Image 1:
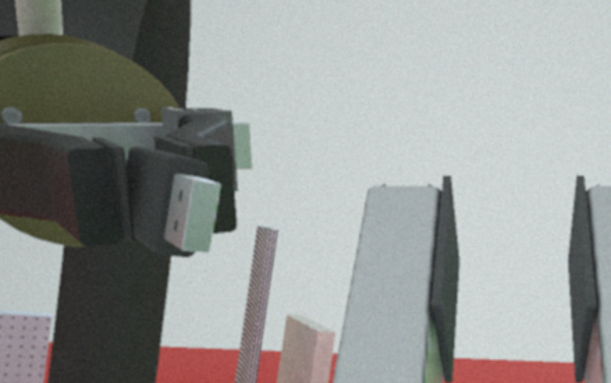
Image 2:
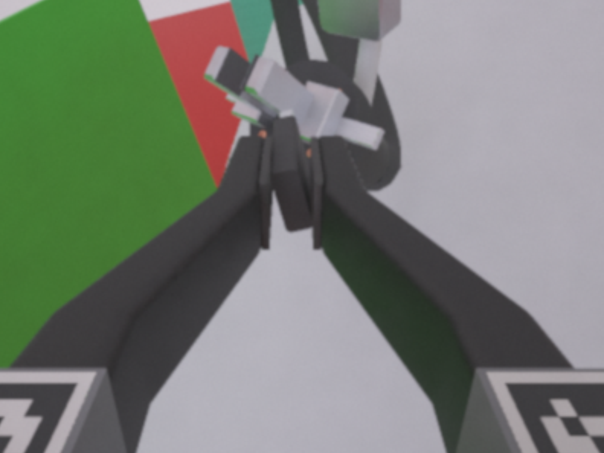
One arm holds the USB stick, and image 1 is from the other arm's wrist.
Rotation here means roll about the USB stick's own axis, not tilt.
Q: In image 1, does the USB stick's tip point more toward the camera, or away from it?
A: Toward
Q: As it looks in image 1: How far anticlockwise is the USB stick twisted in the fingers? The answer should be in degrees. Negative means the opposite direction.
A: -14
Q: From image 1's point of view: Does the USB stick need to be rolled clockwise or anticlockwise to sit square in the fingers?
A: Anticlockwise
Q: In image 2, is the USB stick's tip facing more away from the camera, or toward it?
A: Away
